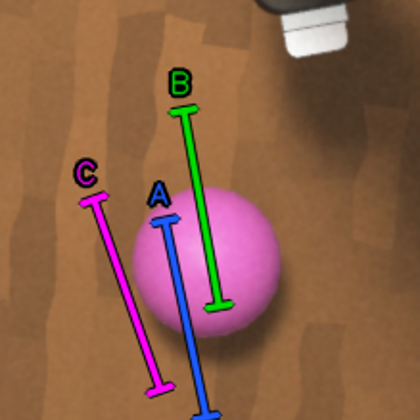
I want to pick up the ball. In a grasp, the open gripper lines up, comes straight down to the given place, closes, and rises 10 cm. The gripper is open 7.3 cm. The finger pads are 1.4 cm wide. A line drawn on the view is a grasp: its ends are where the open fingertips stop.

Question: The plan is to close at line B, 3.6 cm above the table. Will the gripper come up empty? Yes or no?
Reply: Yes
